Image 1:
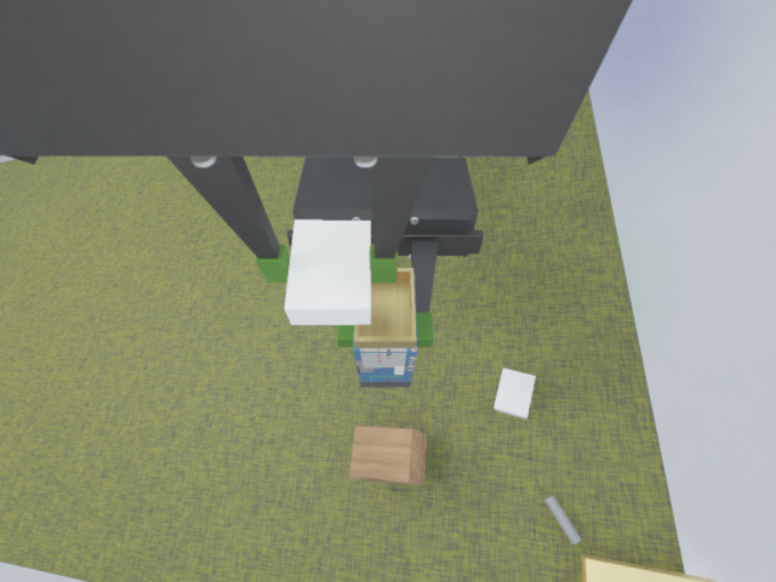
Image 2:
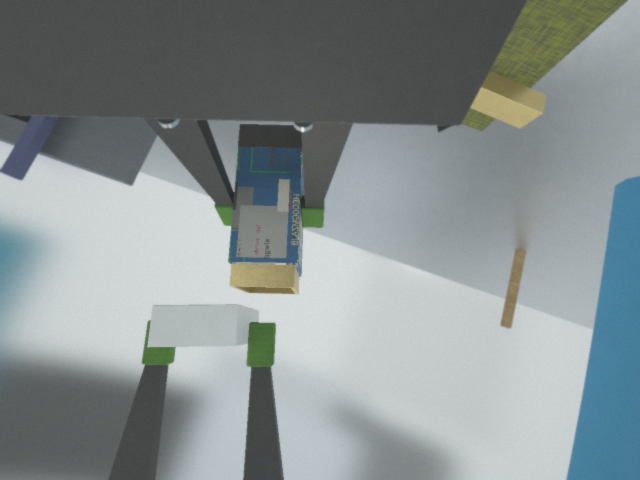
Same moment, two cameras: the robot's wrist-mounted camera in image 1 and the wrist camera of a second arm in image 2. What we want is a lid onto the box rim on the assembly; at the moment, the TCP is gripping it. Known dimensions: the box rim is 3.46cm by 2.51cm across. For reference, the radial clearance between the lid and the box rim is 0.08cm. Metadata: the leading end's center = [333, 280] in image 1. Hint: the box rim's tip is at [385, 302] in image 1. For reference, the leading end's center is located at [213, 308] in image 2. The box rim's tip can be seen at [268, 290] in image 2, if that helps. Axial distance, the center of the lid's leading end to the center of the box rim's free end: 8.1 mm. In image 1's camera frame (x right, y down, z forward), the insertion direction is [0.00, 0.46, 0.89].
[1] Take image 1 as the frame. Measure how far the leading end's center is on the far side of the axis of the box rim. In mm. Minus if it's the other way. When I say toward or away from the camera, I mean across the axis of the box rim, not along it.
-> 9.2
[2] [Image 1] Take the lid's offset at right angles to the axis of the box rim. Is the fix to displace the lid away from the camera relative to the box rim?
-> No
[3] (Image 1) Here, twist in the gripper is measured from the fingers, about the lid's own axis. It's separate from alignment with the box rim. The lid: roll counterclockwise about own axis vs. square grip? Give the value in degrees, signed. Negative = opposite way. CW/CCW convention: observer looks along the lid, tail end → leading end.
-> 1.2
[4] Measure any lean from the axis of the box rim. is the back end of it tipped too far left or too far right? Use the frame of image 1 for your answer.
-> right
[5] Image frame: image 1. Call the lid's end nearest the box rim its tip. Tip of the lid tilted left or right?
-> Left
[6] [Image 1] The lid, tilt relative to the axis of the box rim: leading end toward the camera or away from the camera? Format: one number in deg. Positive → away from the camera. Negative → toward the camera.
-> -1.0
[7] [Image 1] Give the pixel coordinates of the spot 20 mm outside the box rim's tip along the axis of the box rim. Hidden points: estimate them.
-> [385, 279]
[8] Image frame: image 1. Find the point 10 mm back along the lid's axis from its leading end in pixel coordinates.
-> [331, 267]
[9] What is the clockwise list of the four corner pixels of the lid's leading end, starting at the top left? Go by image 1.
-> [300, 241], [370, 241], [370, 324], [291, 325]
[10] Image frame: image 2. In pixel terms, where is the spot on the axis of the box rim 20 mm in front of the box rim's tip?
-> [265, 338]
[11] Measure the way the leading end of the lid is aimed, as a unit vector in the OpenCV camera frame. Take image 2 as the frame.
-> [-0.01, -0.96, 0.27]
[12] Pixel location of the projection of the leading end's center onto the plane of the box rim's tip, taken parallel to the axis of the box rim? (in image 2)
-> [215, 288]
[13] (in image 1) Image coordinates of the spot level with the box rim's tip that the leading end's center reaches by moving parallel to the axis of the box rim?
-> [335, 289]
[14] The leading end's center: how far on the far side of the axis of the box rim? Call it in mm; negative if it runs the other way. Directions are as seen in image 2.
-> -1.3
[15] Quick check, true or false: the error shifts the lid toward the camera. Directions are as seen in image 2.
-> True
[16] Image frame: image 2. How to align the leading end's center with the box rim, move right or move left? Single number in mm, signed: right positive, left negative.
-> 22.1
